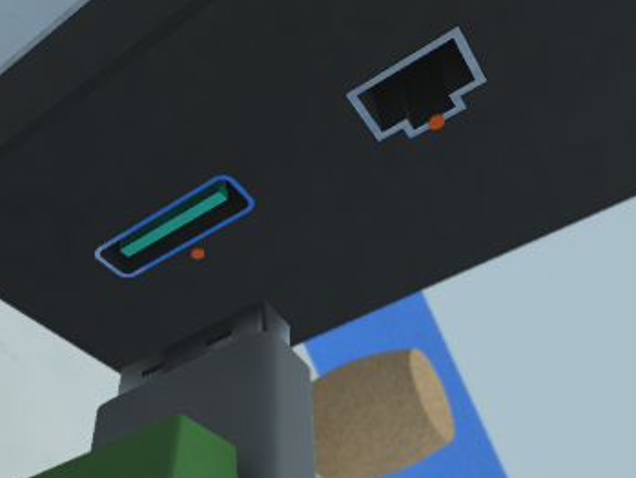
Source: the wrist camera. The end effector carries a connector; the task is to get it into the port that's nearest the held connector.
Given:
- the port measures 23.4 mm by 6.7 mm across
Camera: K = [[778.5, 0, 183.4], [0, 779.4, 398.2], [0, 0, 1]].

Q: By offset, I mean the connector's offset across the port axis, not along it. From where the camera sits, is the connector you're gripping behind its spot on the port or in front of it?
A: In front
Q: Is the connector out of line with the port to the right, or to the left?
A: right
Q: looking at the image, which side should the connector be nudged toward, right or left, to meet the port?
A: left
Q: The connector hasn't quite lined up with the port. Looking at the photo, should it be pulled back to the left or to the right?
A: It should be pulled back to the left.
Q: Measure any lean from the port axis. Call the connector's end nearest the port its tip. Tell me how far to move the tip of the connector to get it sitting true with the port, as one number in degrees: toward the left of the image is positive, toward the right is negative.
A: 5°
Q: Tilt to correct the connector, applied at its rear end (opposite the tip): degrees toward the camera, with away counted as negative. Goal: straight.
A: -7°
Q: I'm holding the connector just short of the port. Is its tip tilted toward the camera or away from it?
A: Away from the camera.
